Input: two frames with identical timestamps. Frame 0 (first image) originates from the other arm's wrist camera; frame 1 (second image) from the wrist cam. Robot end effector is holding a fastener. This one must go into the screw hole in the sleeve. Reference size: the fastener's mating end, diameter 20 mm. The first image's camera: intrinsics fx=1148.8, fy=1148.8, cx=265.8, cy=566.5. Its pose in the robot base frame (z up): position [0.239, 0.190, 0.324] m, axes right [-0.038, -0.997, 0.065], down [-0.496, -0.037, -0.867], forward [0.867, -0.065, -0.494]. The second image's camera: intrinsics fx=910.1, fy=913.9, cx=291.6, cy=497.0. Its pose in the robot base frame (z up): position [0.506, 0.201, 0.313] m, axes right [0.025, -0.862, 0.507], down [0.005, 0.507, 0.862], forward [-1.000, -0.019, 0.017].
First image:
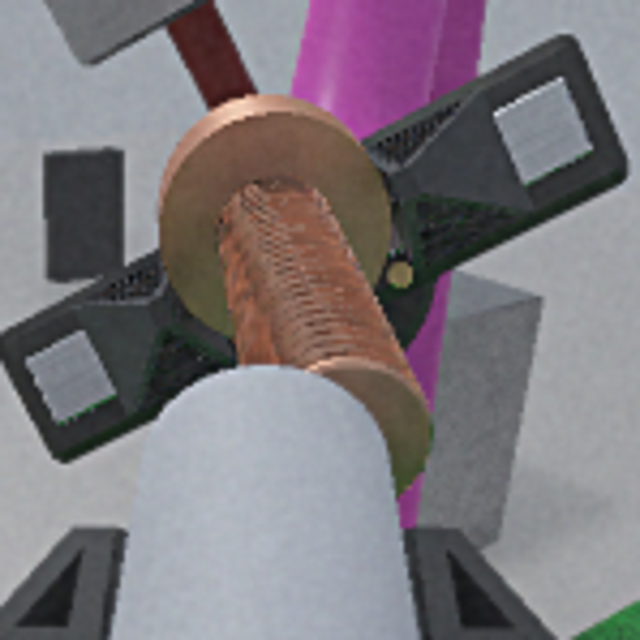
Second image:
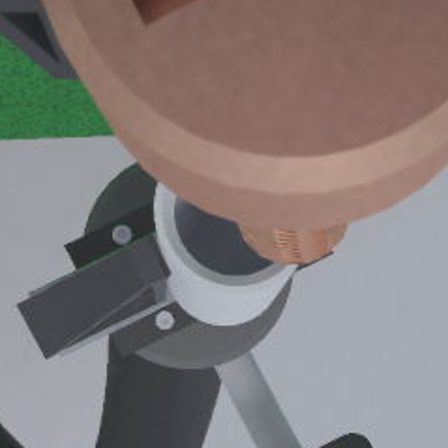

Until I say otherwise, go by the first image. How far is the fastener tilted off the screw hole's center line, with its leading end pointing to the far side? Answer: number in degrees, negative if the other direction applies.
-3
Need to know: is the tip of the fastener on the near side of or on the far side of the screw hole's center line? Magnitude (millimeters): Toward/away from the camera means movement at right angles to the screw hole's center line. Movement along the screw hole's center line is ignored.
Near side, 3.0 mm
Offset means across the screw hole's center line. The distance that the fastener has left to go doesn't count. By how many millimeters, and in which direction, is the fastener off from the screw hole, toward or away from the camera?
3.0 mm toward the camera
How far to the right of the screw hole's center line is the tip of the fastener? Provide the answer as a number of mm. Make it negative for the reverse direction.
+9.1
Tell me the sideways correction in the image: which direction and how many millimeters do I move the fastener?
Left, 9.1 mm
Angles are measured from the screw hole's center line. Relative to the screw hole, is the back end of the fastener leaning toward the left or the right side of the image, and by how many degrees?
Toward the left side, 6 degrees
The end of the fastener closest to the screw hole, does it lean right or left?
It leans right.
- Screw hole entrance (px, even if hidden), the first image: (265, 478)
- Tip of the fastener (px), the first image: (347, 444)
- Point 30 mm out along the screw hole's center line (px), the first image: (265, 356)
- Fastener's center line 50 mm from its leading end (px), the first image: (293, 286)
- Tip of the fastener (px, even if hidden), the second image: (293, 207)
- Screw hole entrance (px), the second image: (235, 211)
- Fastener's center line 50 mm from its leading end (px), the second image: (293, 104)
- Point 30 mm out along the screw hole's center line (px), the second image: (246, 162)
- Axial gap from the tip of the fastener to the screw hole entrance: 1.1 mm
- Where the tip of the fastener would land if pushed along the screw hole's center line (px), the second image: (292, 208)
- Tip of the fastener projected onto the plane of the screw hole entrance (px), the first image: (347, 450)
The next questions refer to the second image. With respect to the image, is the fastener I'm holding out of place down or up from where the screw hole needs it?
up
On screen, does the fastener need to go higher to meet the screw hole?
No
